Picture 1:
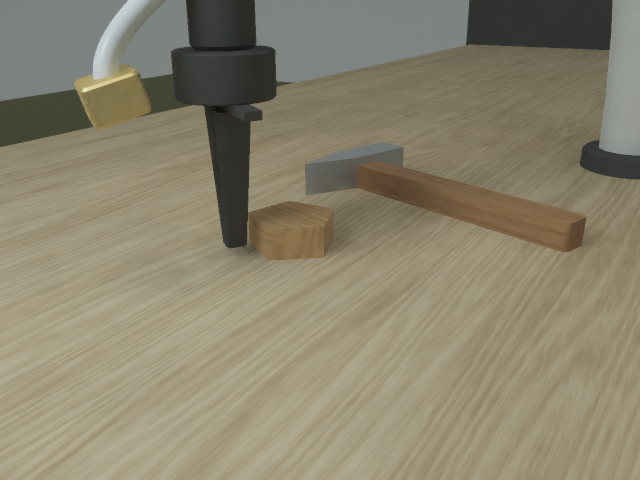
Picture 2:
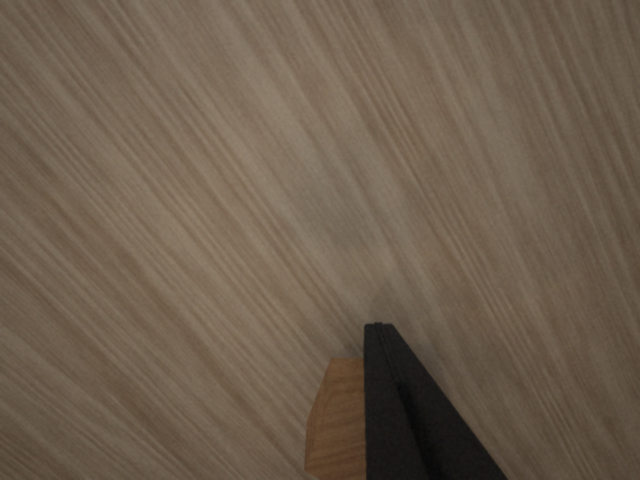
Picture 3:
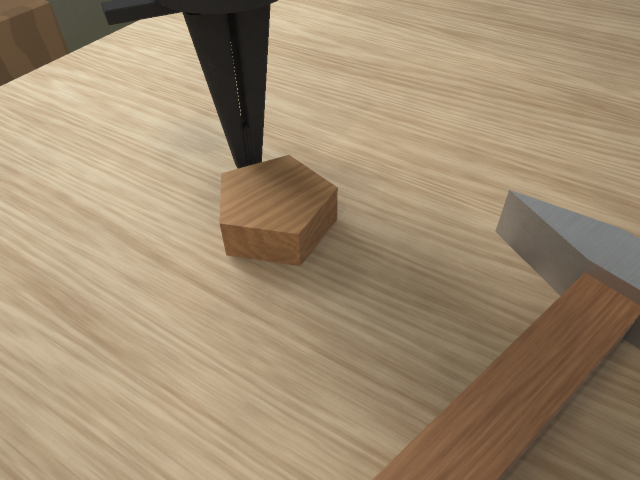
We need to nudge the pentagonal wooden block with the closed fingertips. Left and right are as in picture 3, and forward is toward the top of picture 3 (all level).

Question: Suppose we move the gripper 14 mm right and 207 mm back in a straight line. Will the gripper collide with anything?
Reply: Yes
